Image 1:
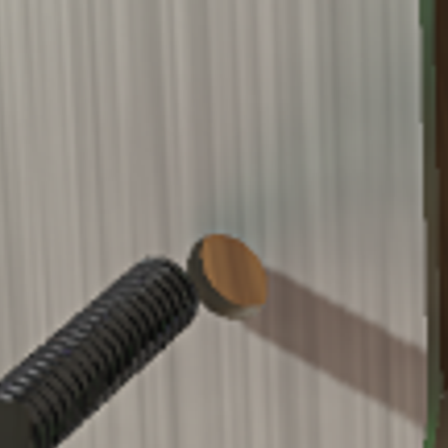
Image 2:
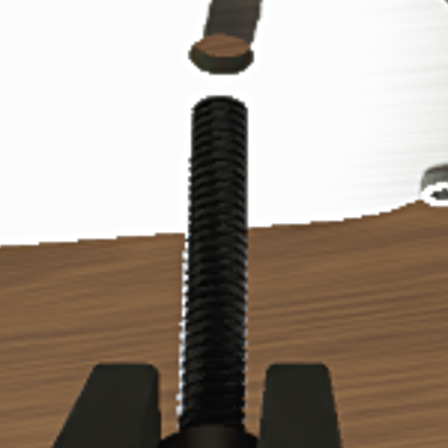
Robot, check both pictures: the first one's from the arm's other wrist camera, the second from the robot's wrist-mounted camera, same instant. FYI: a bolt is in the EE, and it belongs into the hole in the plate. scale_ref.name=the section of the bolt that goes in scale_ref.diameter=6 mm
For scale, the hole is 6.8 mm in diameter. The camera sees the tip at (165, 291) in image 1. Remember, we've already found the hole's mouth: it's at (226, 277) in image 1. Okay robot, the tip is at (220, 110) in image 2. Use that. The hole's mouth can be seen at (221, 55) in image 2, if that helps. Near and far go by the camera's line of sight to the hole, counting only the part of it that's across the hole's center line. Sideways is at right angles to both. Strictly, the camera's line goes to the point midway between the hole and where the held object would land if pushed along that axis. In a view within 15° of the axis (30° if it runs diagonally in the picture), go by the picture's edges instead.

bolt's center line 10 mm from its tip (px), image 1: (95, 354)
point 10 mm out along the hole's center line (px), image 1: (162, 334)
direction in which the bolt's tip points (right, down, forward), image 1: [0.50, -0.21, 0.84]
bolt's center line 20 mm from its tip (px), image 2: (215, 293)
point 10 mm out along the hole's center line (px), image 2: (214, 139)
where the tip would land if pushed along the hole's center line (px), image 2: (223, 72)
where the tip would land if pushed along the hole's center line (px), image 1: (195, 266)
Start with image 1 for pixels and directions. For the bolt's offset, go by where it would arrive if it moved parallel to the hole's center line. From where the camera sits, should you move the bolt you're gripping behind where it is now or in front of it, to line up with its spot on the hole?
In front
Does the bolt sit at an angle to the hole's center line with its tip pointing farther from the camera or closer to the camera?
closer
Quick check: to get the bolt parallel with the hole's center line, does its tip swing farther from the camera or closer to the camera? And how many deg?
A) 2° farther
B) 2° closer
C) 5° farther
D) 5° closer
A
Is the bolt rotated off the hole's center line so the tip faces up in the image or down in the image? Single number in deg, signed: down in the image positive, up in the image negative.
-1
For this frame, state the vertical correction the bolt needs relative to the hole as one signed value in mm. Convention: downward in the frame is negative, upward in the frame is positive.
-2.1 mm
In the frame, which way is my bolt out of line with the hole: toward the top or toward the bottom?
top
